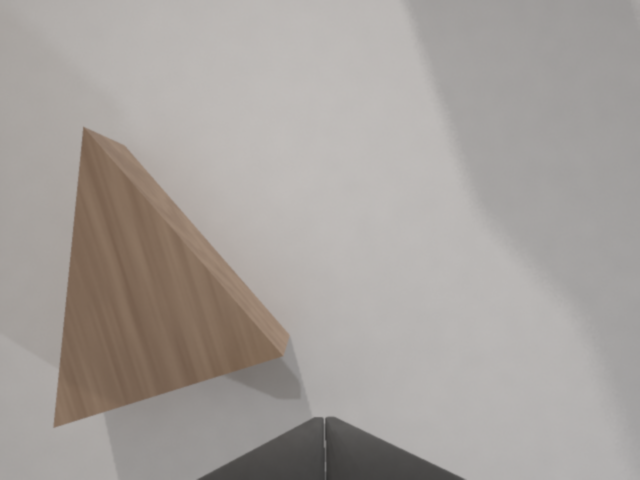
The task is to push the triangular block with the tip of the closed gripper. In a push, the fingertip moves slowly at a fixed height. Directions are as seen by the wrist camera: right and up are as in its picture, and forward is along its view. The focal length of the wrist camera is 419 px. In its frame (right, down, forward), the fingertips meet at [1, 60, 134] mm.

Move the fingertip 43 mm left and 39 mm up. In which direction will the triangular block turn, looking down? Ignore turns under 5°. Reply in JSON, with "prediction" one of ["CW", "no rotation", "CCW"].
{"prediction": "CCW"}
